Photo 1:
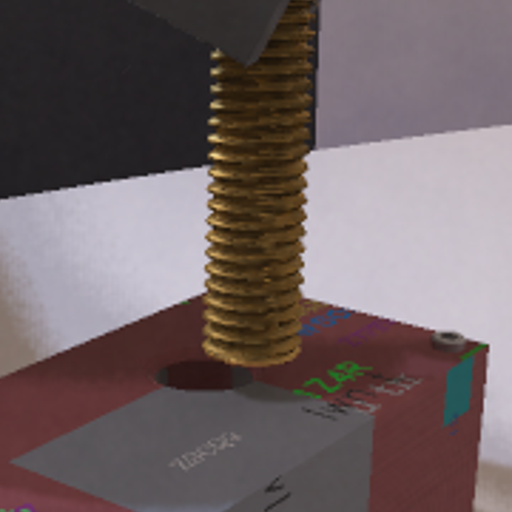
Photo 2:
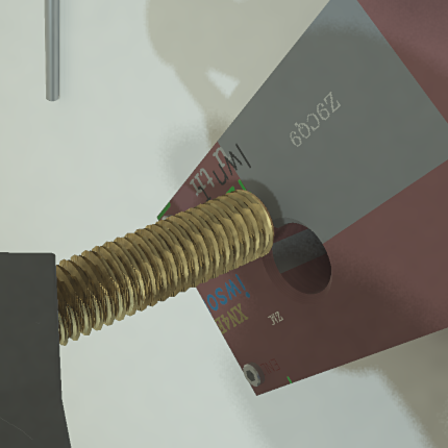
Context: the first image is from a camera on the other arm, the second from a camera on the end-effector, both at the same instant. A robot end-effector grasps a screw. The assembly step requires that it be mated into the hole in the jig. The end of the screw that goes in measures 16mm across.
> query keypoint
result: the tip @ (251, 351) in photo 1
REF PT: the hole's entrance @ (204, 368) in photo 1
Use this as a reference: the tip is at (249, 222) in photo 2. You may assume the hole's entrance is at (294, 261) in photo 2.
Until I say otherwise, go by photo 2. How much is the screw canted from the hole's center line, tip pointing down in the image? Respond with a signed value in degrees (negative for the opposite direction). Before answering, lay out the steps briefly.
Tip at (249, 222)
30 mm back along its center line: (132, 272)
If it were straight, that would be at (133, 269)
The difference has a component of 2.7 px down in the image
At about 4.93 px/mm, that's 2.7 / 4.93 = 0.5 mm
Its tail end leans asin(0.5 / 30) = 1° that way, so its tip points up in the image
Answer: -1
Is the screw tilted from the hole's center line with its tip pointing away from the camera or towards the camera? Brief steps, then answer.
If it were straight, the screw would be seen about 53° from end-on
It's seen about 55° from end-on
Its tail end leans 55 - 53 = 2° away from the camera, so its tip points towards the camera
Answer: towards
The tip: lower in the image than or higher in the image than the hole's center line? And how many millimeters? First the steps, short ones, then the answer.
Tip at (249, 222), hole at (294, 261)
Gap along the axis ≈ 6.4 mm
Pushed straight in, it lands at (272, 213)
Its miss has a component of 52.5 px up in the image
Scale that way ≈ 4.59 px/mm
Offset = 52.5 / 4.59 = 11.4 mm
Answer: higher, 11.4 mm
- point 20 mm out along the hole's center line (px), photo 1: (205, 253)
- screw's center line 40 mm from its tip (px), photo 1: (260, 102)
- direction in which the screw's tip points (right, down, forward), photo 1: [-0.04, 0.93, 0.36]
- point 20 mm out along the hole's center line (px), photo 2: (220, 293)
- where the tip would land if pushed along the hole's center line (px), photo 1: (250, 388)
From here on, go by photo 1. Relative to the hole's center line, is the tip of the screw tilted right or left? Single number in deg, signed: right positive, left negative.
-1
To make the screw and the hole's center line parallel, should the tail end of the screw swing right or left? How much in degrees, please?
left, 1°
